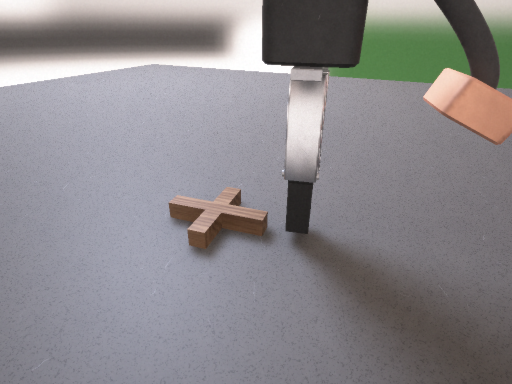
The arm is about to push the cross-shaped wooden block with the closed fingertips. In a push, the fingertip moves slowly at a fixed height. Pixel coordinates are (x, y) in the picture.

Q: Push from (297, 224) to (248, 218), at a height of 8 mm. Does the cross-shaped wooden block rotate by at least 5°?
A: No.

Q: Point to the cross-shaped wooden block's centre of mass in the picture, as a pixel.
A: (217, 214)
